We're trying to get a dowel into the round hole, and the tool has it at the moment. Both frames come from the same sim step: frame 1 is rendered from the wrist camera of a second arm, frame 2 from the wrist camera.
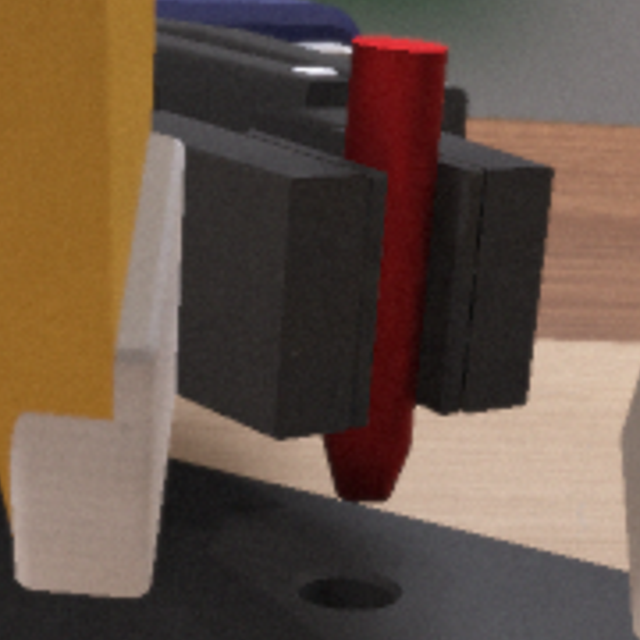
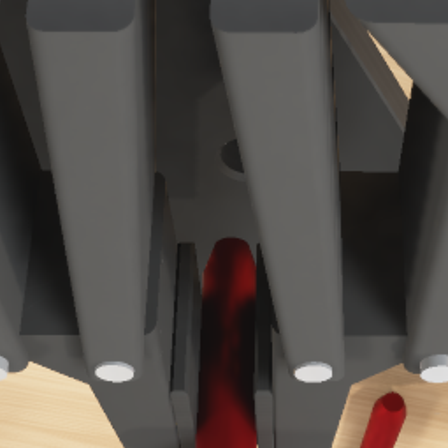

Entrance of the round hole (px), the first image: (346, 588)
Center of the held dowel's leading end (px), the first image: (362, 494)
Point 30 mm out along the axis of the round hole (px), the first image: (369, 305)
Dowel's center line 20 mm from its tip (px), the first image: (379, 294)
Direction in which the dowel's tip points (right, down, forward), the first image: [-0.09, 0.92, 0.38]
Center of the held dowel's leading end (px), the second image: (232, 246)
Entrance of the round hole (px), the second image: (252, 160)
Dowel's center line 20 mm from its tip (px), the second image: (228, 361)
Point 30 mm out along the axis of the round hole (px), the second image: (248, 328)
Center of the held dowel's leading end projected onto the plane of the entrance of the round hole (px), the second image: (233, 180)
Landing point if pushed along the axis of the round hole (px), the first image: (352, 611)
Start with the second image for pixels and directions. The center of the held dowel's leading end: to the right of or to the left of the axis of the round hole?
Left
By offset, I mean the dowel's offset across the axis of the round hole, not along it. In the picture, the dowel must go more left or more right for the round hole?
More right
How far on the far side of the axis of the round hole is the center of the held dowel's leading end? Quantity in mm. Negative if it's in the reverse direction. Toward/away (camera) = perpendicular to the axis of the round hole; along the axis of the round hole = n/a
+5.5
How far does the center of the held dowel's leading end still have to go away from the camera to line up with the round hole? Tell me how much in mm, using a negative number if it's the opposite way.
-5.5
